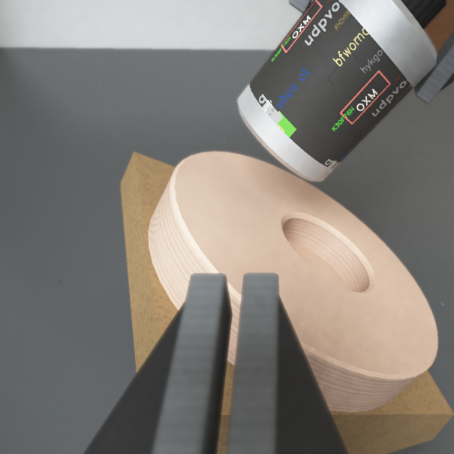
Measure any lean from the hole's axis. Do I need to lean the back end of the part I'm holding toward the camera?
Yes.

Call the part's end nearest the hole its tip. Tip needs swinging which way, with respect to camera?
Away from the camera.

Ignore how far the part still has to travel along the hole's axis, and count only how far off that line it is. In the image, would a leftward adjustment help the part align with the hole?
No

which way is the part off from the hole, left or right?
left

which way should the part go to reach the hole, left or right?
right

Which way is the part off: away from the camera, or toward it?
away

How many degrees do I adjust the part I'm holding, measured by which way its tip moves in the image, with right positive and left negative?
9°

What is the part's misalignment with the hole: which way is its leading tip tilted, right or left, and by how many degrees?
Left, 9 degrees

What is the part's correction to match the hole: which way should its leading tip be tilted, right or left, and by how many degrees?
Right, 9 degrees
